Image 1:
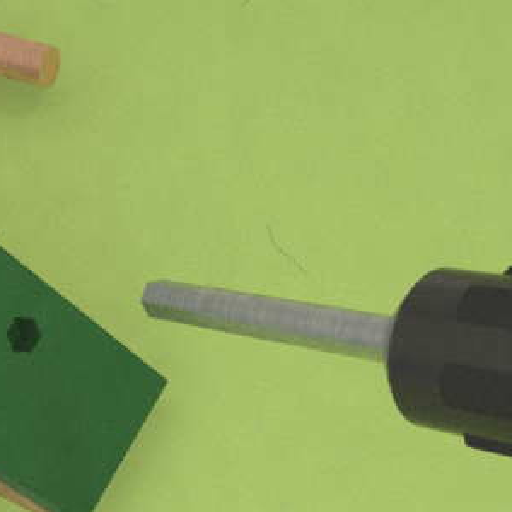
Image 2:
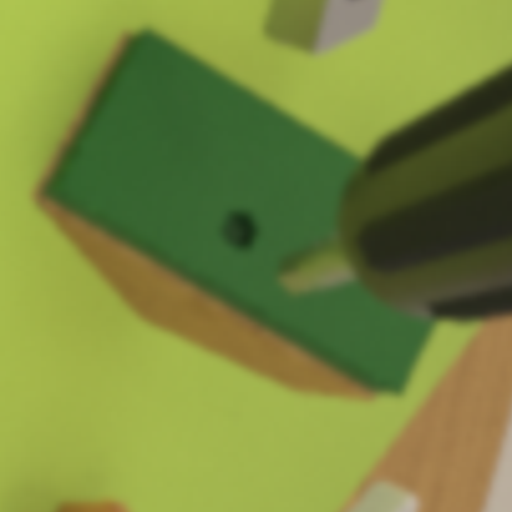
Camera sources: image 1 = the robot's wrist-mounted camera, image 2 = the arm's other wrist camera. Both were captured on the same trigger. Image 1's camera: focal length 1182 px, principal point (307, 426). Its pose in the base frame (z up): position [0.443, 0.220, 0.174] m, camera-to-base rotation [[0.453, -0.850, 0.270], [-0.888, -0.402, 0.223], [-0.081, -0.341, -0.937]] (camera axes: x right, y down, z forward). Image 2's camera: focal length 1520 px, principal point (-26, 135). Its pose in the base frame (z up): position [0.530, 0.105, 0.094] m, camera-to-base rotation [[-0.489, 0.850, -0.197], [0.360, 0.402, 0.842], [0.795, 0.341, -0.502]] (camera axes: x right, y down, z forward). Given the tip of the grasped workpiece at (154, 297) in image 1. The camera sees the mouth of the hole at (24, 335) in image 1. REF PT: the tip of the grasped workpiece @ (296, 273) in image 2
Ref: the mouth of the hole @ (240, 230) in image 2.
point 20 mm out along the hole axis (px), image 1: (97, 344)
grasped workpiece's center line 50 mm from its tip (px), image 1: (478, 355)
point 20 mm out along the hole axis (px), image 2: (297, 221)
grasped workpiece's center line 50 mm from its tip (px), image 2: (450, 218)
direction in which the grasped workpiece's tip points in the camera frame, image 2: [-0.06, 0.19, 0.98]
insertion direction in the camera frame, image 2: [-0.19, 0.12, 0.97]
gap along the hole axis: 27.3 mm
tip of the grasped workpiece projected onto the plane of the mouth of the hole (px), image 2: (217, 278)
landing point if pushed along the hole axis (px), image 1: (48, 291)

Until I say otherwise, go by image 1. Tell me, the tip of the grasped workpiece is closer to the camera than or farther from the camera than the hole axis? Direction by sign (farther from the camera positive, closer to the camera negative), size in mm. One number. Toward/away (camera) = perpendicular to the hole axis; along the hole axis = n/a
3.4

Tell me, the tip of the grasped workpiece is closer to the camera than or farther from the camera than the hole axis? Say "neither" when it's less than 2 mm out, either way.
farther

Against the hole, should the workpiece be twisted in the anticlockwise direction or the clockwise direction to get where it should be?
clockwise

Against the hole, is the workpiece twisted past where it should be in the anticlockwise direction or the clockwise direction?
anticlockwise

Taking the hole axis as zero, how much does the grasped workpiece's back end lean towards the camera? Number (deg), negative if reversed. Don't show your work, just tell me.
-7

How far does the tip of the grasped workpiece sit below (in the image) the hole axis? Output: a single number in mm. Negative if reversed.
-6.7

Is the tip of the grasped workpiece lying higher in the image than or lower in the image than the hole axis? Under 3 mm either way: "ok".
higher
